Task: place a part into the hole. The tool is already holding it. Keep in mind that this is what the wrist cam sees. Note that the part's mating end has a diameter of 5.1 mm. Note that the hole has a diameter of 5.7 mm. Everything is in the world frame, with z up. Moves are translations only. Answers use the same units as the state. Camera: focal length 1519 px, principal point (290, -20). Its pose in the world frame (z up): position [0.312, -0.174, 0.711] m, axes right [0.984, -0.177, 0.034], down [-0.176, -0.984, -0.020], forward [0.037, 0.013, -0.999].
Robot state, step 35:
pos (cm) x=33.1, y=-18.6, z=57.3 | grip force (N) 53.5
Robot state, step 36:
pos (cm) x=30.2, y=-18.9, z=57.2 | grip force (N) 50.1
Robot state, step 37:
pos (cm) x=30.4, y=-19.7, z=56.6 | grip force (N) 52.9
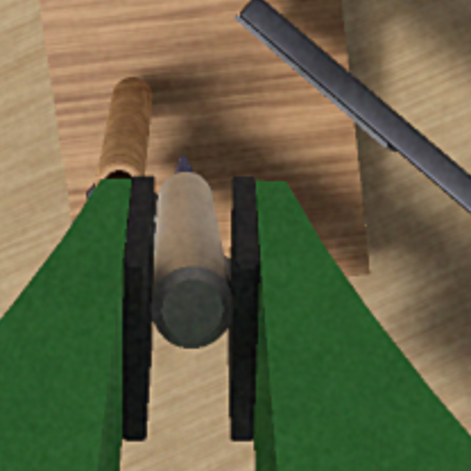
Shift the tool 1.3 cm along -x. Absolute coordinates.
x=29.1, y=-19.7, z=56.6

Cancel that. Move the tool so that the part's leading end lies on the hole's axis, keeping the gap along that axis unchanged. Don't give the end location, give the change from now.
x=-1.1, y=-0.3, z=-0.1

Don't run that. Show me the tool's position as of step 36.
x=30.2, y=-18.9, z=57.2
